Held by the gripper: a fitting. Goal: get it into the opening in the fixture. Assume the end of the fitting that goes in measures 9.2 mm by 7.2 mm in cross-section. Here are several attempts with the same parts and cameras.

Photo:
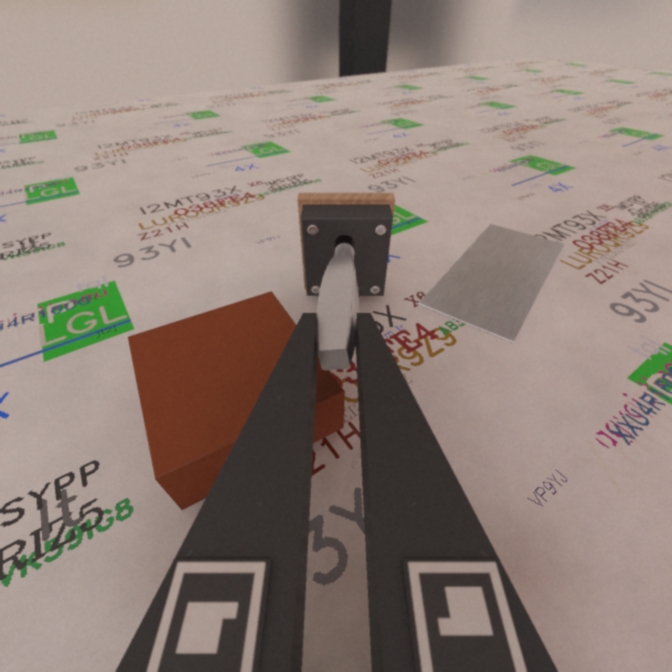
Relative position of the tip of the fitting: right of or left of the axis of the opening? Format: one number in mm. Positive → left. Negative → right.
0.0

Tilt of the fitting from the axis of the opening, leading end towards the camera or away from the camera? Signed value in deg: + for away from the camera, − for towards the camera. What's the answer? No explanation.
3

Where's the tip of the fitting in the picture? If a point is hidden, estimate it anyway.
(344, 251)

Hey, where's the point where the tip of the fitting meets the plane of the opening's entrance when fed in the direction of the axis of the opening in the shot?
(344, 244)

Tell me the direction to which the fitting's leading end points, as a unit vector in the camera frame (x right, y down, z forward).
[0.06, -0.65, 0.75]

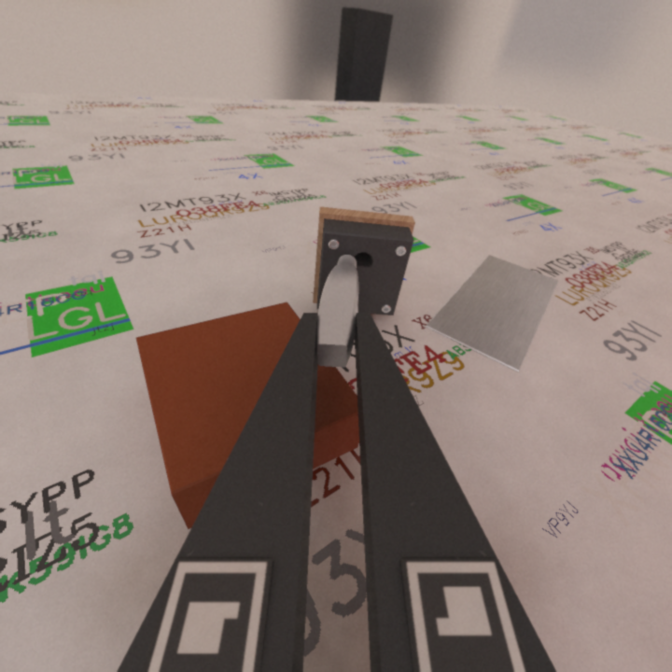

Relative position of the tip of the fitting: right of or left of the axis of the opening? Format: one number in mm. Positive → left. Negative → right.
7.7

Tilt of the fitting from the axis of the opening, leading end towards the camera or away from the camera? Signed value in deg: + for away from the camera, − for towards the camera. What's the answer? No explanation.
7

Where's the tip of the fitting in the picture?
(347, 263)

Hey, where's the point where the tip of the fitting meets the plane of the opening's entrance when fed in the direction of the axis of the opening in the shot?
(346, 261)

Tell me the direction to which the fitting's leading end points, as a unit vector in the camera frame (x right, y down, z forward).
[0.09, -0.57, 0.82]

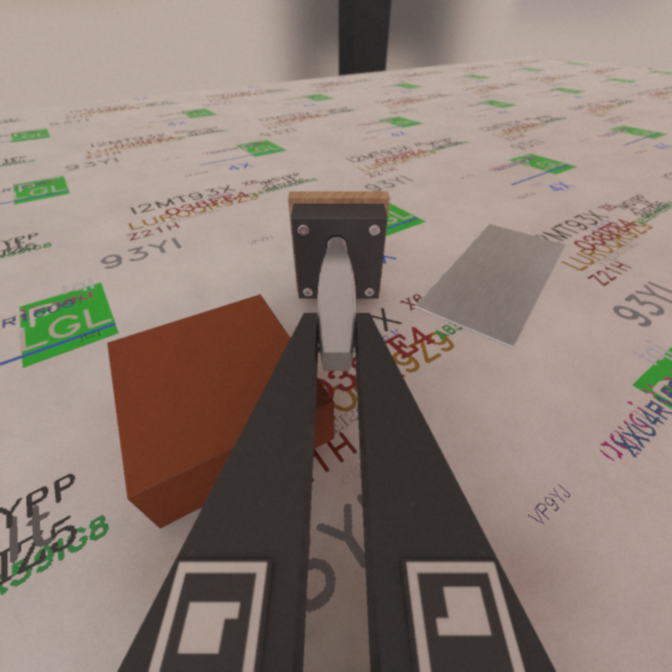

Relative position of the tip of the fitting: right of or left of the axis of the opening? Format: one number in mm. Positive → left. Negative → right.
0.0

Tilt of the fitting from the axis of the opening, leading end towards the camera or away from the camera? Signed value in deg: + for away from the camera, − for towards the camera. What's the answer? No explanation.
0

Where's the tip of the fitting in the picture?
(336, 245)

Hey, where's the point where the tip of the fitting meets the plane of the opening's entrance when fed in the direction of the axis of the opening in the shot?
(336, 245)

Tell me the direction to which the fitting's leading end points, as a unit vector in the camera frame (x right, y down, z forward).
[0.00, -0.70, 0.72]
